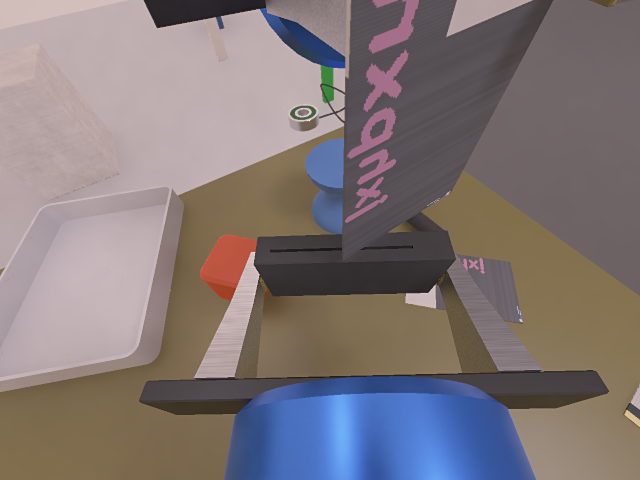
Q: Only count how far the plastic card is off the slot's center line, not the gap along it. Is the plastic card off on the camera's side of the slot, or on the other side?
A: the other side
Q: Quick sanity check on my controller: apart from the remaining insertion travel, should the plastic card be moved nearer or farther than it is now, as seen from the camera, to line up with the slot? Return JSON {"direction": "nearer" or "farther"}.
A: {"direction": "nearer"}
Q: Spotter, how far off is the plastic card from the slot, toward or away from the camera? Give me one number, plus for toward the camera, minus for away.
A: -14.1 mm
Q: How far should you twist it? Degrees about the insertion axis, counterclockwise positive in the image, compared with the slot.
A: -33
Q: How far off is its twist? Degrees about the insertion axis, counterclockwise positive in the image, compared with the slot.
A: +33
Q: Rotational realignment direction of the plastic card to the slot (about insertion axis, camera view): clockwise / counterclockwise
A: clockwise
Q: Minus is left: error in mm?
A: 20.1 mm
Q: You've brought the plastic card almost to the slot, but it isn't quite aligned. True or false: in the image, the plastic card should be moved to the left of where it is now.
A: True
